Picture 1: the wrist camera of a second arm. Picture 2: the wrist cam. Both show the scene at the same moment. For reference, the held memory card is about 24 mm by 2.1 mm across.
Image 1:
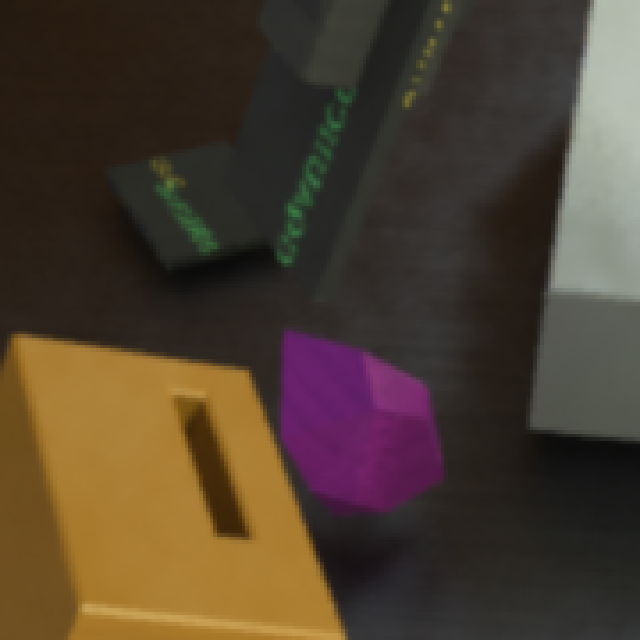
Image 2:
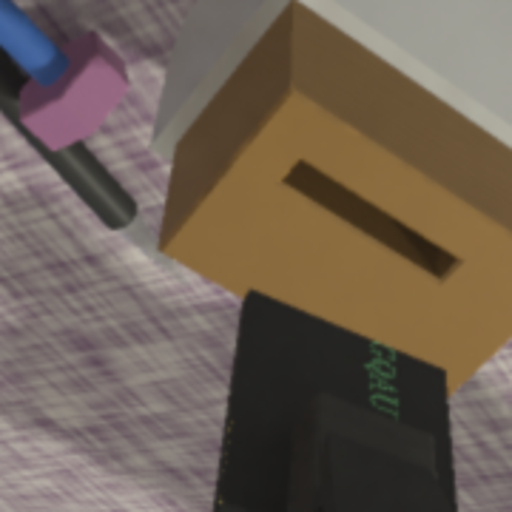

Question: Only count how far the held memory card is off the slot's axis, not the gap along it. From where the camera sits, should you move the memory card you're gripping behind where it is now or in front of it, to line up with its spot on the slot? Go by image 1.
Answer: In front

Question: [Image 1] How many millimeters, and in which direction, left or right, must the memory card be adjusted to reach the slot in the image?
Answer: 2.6 mm, right

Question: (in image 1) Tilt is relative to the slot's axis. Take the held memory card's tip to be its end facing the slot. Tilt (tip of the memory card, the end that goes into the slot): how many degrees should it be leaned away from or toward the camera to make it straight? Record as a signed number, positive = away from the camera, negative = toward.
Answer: 3°

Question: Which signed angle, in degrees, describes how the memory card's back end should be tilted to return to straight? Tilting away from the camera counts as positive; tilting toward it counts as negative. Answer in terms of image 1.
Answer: -3°

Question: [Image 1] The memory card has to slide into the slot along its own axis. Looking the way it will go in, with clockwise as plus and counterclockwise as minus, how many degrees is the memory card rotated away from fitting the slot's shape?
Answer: -10°
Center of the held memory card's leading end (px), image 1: (274, 241)
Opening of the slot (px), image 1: (211, 461)
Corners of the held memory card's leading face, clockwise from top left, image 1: (221, 184), (238, 185), (330, 303), (312, 302)
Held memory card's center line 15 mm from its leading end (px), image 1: (322, 110)
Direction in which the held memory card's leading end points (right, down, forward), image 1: [-0.28, 0.73, 0.62]
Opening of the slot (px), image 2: (372, 223)
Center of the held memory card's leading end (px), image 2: (345, 335)
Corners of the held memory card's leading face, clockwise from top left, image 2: (250, 286), (445, 368), (436, 381), (242, 300)
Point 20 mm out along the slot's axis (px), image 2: (381, 321)
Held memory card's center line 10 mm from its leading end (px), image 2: (344, 394)
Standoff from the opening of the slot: 25.4 mm
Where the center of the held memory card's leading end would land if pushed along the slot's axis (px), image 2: (339, 208)
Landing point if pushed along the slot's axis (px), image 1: (197, 434)

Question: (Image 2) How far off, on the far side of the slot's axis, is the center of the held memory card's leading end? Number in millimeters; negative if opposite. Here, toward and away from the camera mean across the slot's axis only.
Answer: -2.7

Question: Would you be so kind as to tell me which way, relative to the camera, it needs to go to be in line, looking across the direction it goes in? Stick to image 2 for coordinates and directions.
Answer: Away from the camera

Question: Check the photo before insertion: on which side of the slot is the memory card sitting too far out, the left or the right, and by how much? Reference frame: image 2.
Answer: The left, 4.1 mm

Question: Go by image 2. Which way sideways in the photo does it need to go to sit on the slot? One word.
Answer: right
